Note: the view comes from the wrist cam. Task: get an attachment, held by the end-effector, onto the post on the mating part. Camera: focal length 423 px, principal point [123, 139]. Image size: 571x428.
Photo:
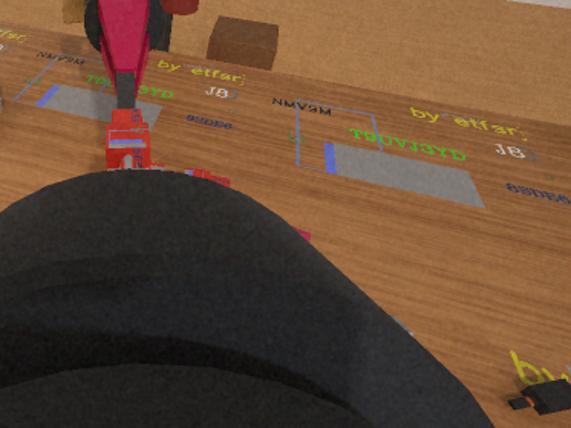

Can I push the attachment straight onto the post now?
Yes. It's lined up and straight, so guide it straight on.
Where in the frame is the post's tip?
[126, 100]
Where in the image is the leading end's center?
[127, 124]
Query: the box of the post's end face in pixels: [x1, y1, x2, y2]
[116, 89, 135, 112]
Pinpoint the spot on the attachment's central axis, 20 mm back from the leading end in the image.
[127, 146]
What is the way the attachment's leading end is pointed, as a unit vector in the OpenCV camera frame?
[-0.01, -0.55, 0.83]
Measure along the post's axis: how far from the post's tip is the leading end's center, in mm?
26.8 mm
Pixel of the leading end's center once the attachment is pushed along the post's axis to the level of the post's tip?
[126, 100]
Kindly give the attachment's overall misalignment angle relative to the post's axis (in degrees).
0
